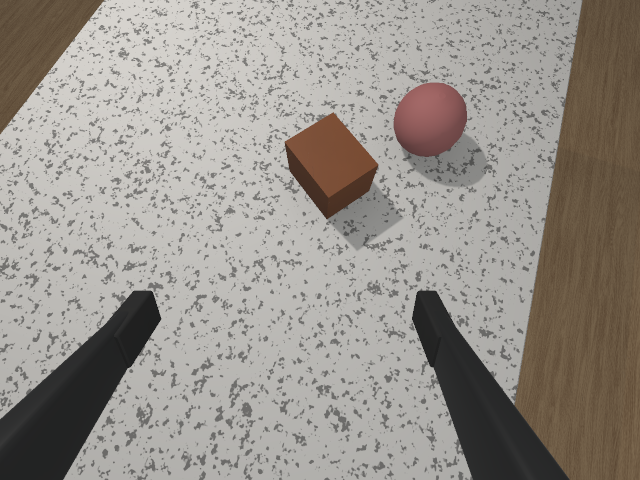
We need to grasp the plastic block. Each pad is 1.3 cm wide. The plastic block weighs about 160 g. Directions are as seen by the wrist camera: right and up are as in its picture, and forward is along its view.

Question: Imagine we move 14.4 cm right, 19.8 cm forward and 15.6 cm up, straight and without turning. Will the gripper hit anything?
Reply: Yes.

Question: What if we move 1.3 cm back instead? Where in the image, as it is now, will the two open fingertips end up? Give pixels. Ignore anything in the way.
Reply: (140, 312) and (423, 312)

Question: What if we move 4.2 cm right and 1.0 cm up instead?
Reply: (256, 281) and (511, 281)

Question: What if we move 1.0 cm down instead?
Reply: (157, 328) and (413, 328)

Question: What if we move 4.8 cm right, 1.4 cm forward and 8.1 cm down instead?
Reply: (275, 471) and (507, 471)

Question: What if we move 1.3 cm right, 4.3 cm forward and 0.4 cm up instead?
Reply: (221, 281) and (414, 281)

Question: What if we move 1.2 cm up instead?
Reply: (157, 277) and (413, 277)

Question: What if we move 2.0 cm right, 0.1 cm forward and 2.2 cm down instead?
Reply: (205, 355) and (459, 354)

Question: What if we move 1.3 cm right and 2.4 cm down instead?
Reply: (189, 361) and (445, 361)
